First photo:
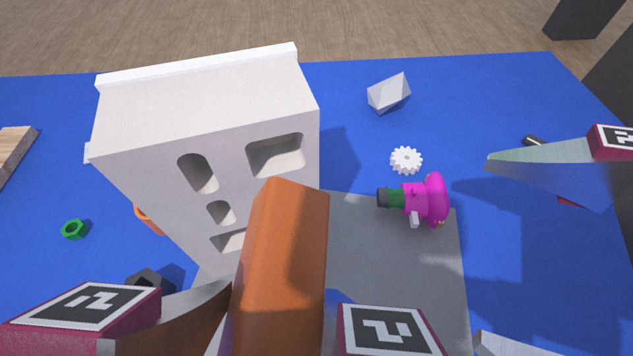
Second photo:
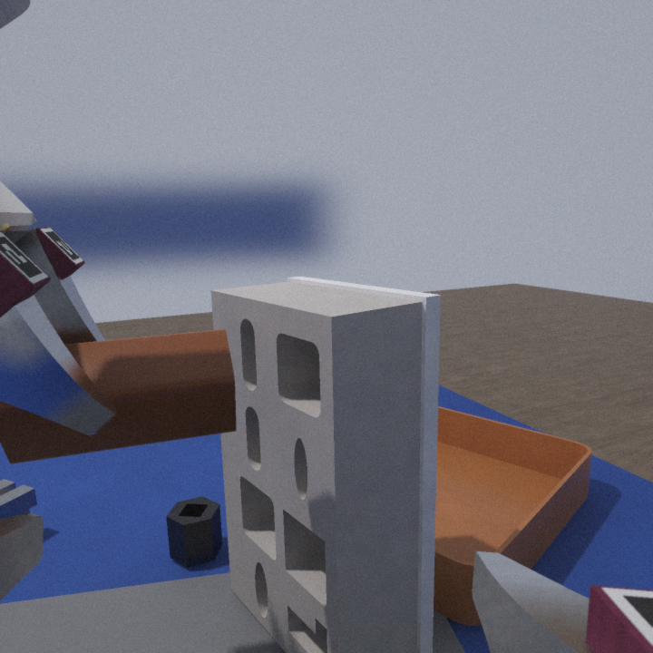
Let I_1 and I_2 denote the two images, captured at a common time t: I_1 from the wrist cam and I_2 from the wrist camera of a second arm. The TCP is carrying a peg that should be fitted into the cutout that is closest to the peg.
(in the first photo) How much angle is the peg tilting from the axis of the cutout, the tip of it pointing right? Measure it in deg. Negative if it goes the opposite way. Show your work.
Tip at x=290, y=199
50 mm back along its center line: x=269, y=336
If it were straight, that would be at x=329, y=328
The difference has a component of 59.9 px left
At about 3.22 px/mm, that's 59.9 / 3.22 = 18.6 mm
Its rear end leans asin(18.6 / 50) = 22° that way, so its tip points right
Answer: 22

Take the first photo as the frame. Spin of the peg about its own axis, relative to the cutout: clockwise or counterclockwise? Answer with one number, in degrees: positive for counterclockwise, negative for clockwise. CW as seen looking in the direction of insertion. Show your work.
Across its tip, its midline runs from x=260, y=189 to x=318, y=207
Matched to the cutout, that would run from x=259, y=196 to x=322, y=201
So it's rolled about 27° clockwise
Answer: -27

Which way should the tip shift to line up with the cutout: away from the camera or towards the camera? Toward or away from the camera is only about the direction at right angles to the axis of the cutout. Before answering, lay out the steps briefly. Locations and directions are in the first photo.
The first photo: tip at x=290, y=199, cutout at x=277, y=156
The second photo: tip at x=230, y=379, cutout at x=297, y=374
Let g be the gap along the axis, d the offset away from the first photo's camera, and s the offset to the right in the first photo
s ≈ 0.1 mm
In the first photo it looks 18.4 mm out along the axis: 0.77 g + 0.64 d = 18.4
In the second photo it looks -3.4 mm across the axis (down is positive): 0.96 d + 0.28 s = -3.4
Solving: g = 26.9 mm, d = -3.6 mm
Answer: Away

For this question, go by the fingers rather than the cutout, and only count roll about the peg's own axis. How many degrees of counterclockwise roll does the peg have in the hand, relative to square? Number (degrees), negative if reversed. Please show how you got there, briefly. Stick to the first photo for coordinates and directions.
Across its tip, its midline runs from x=260, y=189 to x=318, y=207
Square in the fingers, that would run from x=259, y=196 to x=322, y=201
So it's rolled about 27° clockwise
Answer: -27
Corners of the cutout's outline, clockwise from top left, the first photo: x=242, y=144, x=304, y=130, x=306, y=167, x=254, y=180
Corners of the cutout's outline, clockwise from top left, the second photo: x=275, y=331, x=319, y=344, x=321, y=420, x=278, y=400
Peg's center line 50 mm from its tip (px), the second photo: x=68, y=399
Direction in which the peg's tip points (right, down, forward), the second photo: [0.96, -0.10, 0.26]
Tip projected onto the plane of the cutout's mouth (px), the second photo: x=296, y=364
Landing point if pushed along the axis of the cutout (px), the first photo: x=276, y=152
